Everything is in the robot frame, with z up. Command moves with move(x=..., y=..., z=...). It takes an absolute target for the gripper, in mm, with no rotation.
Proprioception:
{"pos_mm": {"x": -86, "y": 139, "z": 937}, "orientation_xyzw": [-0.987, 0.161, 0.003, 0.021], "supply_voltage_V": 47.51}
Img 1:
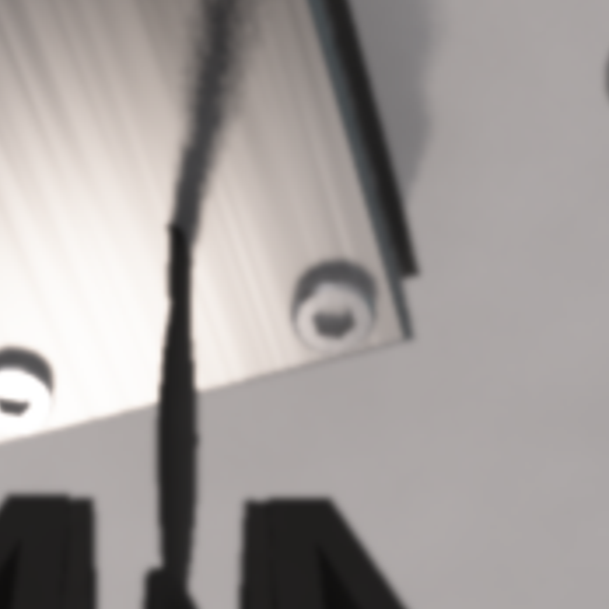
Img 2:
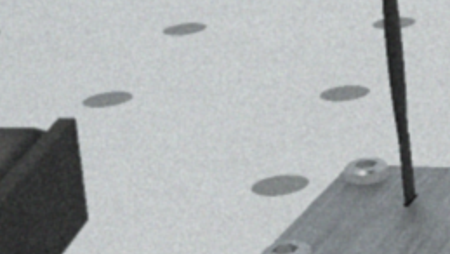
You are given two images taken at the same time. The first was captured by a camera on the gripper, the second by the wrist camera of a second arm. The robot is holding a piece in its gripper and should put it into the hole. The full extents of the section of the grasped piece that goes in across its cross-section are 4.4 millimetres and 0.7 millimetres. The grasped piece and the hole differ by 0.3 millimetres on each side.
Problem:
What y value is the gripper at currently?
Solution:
139
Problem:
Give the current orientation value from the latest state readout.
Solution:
[-0.987, 0.161, 0.003, 0.021]
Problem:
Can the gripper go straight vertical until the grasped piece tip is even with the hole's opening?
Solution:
move(x=-86, y=139, z=937)
